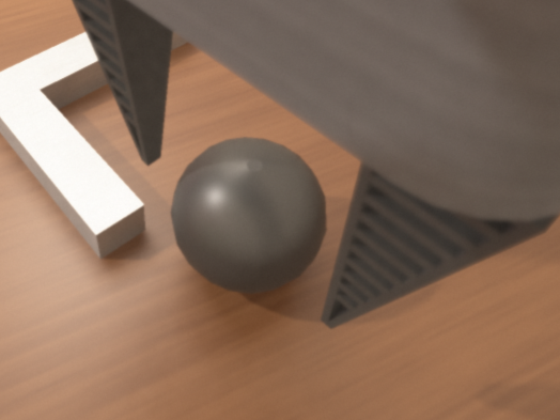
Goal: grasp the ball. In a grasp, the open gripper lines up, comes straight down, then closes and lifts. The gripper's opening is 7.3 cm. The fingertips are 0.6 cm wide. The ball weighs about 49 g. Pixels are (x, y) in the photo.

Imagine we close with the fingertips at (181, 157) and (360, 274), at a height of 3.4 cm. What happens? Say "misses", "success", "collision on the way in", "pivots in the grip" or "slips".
success
